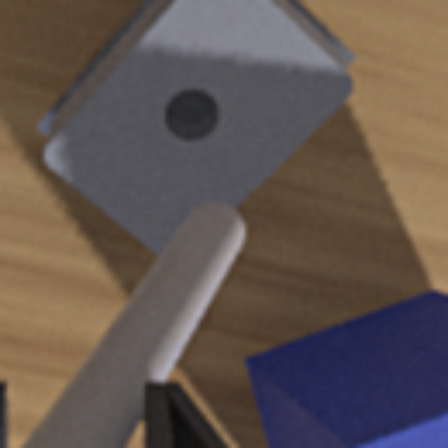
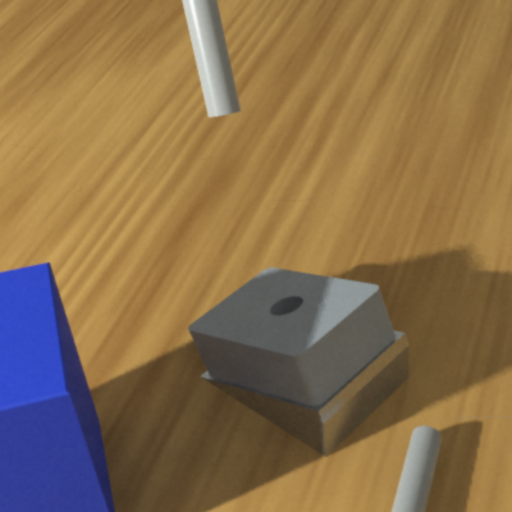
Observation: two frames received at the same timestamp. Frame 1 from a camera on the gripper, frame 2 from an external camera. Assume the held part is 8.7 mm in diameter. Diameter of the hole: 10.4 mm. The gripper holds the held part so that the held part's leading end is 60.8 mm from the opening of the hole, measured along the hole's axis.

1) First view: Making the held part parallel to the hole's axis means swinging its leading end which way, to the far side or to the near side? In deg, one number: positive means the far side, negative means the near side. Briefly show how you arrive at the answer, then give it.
Leading end at [214, 230]
50 mm back along its center line: [123, 372]
If it were straight, that would be at [233, 422]
The difference has a component of 50.2 px to the near side
At about 7.56 px/mm, that's 50.2 / 7.56 = 6.6 mm
Its tail end leans asin(6.6 / 50) = 8° that way, so its leading end points to the far side
Answer: -8

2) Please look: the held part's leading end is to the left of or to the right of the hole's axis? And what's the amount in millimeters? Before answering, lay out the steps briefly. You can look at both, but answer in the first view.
Leading end at [214, 230], hole at [192, 115]
Gap along the axis ≈ 60.8 mm
Pushed straight in, it lands at [201, 94]
Its miss has a component of 11.2 px right
Scale that way ≈ 5.29 px/mm
Offset = 11.2 / 5.29 = 2.1 mm
Answer: Right, 2.1 mm

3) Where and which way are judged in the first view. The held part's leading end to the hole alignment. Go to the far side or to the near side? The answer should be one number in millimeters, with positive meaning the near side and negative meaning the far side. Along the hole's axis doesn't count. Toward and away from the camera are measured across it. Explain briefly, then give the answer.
The first view: leading end at [214, 230], hole at [192, 115]
The second view: leading end at [224, 114], hole at [286, 305]
Let g be the gap along the axis, d the offset away from the first view's camera, and s the offset to the right in the first view
s ≈ 2.1 mm
In the first view it looks 16.7 mm out along the axis: 0.33 g + 0.94 d - 0.01 s = 16.7
In the second view it looks 53.3 mm out along the axis: 0.9 g + 0.05 d - 0.44 s = 53.3
Solving: g = 60.4 mm, d = -3.4 mm
Answer: -3.4

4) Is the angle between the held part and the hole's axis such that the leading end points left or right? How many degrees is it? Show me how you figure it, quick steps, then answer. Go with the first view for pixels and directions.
Leading end at [214, 230]
50 mm back along its center line: [123, 372]
If it were straight, that would be at [233, 422]
The difference has a component of 104.8 px left
At about 9.05 px/mm, that's 104.8 / 9.05 = 11.6 mm
Its tail end leans asin(11.6 / 50) = 13° that way, so its leading end points right
Answer: Right, 13°

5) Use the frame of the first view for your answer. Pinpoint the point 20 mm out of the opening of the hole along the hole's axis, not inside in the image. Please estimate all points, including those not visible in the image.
[194, 154]

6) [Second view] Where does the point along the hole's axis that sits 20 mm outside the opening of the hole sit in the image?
[263, 247]

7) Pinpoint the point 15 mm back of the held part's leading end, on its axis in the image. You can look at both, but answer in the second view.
[212, 56]

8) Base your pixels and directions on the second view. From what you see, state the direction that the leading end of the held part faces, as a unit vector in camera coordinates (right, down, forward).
[0.17, 0.95, 0.26]

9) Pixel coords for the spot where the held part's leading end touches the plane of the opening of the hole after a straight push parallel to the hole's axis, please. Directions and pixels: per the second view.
[299, 304]

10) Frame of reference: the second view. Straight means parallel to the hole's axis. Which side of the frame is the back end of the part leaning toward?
Right

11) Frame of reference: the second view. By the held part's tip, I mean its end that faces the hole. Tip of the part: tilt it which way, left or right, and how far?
9° to the right
